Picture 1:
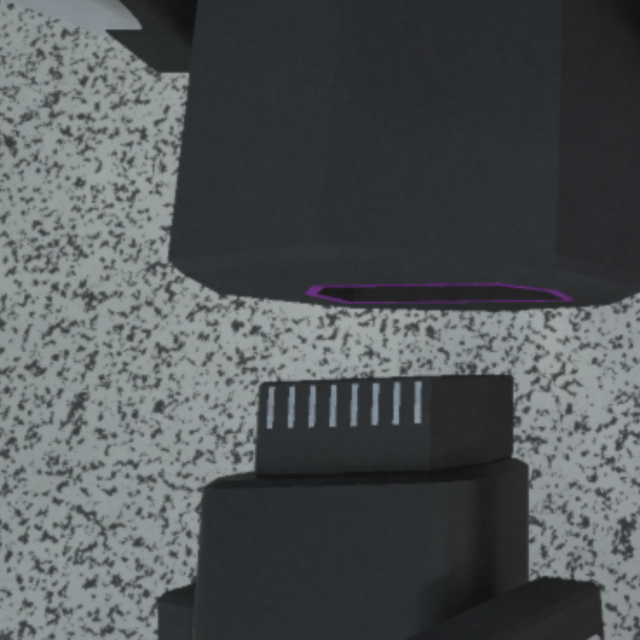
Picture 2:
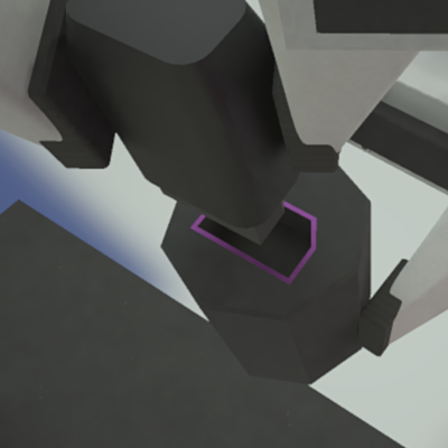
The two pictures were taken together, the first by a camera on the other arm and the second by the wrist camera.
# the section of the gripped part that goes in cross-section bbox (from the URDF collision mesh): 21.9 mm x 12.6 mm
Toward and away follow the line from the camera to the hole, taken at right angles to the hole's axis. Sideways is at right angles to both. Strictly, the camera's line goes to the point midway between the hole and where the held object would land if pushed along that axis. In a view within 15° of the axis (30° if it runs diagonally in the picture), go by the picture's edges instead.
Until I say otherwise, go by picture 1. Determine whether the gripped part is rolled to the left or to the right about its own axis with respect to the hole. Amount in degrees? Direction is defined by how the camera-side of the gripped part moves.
2° left
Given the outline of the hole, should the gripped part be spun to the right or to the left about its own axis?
right
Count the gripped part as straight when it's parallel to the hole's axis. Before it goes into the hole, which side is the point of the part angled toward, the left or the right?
It's angled toward the left.
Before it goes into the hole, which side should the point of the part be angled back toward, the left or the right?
It should be angled back toward the right.
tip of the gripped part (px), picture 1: (378, 378)
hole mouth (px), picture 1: (435, 293)
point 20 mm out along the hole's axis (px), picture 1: (423, 514)
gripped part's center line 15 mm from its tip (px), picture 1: (373, 546)
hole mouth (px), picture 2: (260, 227)
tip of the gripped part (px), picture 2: (230, 194)
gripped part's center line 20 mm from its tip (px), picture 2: (202, 123)
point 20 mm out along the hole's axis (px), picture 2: (238, 164)
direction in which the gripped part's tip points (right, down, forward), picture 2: [0.02, 0.42, 0.91]
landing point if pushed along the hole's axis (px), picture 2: (240, 216)
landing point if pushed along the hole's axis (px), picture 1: (384, 294)
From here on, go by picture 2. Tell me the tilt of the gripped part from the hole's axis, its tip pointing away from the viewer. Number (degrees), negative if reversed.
2
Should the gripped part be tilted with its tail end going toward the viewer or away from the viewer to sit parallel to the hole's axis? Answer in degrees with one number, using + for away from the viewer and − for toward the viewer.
2
